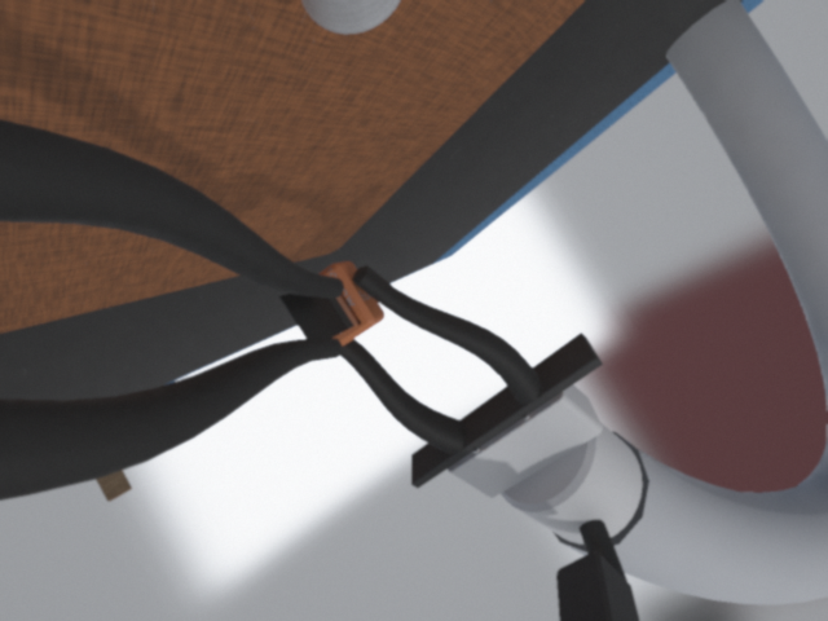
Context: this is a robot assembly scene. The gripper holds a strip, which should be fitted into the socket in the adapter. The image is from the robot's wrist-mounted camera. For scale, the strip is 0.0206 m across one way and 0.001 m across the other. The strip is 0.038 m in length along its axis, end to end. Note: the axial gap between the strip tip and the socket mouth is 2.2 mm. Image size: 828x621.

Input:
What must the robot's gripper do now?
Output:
It's lined up and straight, so push it straight in.
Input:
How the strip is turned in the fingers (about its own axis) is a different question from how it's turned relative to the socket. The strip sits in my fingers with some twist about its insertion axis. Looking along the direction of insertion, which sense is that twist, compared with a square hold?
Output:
Counterclockwise
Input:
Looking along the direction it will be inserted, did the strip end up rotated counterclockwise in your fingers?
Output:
Yes
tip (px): x=343, y=303
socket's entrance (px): x=346, y=303
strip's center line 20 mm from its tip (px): x=321, y=312
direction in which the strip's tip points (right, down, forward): [0.25, -0.18, 0.95]
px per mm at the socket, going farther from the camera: 2.1
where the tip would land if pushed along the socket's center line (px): x=346, y=303
